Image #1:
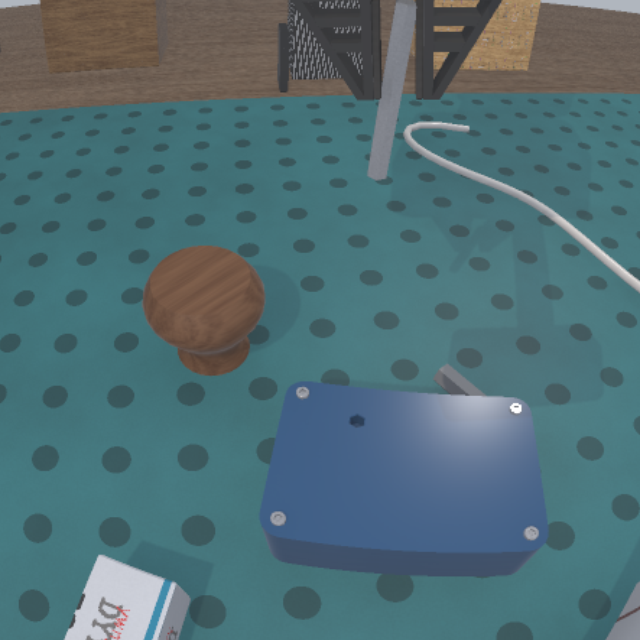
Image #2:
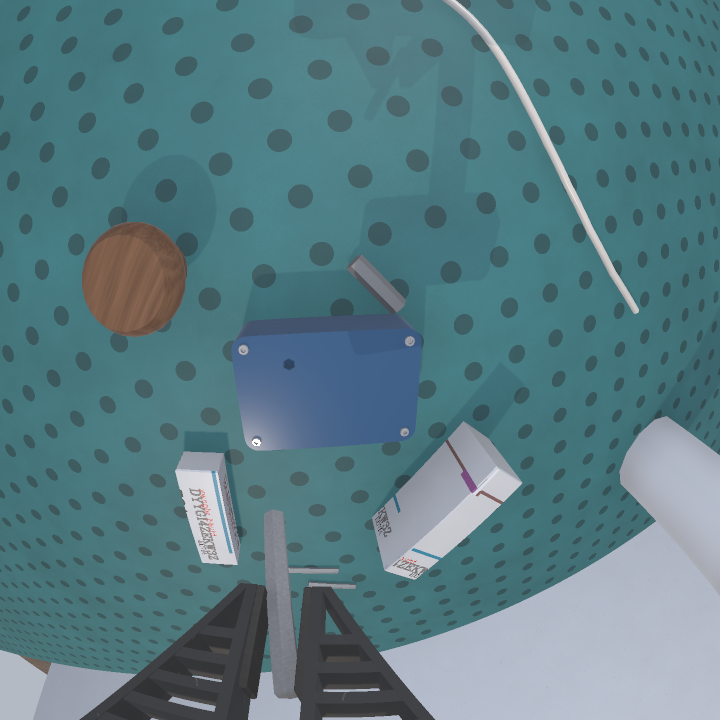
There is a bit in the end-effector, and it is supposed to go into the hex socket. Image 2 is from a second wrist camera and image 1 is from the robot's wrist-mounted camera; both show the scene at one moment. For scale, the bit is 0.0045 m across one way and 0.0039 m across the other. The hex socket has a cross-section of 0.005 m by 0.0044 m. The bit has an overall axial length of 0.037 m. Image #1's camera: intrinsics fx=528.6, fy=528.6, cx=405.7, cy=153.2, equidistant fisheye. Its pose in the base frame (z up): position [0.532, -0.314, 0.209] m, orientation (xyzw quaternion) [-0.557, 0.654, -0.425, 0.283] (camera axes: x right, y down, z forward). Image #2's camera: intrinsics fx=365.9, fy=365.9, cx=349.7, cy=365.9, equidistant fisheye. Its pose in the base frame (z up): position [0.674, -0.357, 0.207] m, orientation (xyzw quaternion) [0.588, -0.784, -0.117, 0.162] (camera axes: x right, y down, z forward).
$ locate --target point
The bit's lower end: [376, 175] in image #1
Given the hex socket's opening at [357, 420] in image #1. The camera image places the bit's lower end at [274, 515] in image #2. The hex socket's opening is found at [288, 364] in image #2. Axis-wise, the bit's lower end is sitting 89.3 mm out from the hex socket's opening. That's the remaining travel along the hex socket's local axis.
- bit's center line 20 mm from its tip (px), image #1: [391, 89]
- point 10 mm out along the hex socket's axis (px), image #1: [358, 403]
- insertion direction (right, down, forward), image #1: [-0.10, 0.87, 0.48]
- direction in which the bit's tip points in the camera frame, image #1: [-0.17, 0.83, 0.54]
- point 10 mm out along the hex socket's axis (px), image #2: [287, 373]
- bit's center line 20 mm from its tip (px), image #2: [279, 600]
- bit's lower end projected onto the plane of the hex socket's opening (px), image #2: [288, 359]
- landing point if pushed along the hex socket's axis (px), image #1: [357, 414]

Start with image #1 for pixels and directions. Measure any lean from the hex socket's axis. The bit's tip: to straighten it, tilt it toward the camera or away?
Toward, by 4°.

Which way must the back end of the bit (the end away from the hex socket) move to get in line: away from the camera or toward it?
Away from the camera

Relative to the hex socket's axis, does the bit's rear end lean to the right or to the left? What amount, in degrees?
right, 4 degrees

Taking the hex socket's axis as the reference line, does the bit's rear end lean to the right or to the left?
right

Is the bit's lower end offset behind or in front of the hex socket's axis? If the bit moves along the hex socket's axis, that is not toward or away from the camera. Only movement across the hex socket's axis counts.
behind

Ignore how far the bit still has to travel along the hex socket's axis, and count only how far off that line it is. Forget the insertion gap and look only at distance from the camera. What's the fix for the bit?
Move it toward the camera.
